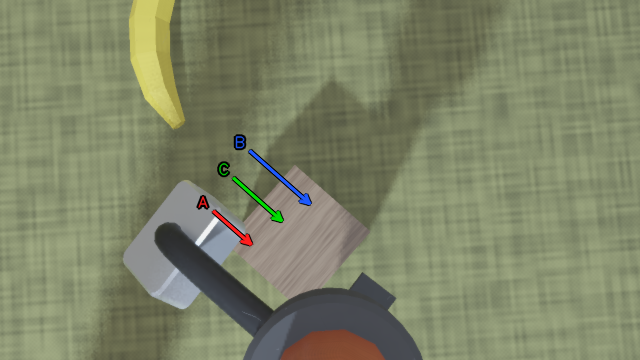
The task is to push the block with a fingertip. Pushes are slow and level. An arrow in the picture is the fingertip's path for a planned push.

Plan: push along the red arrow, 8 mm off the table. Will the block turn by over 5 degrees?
Yes.
